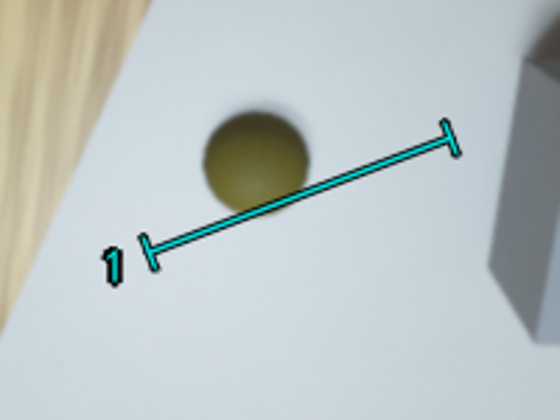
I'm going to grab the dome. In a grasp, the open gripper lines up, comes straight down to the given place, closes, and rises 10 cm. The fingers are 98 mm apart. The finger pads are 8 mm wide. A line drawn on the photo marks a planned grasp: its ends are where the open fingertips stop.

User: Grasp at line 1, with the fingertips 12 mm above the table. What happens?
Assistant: It slips out as the fingers close.
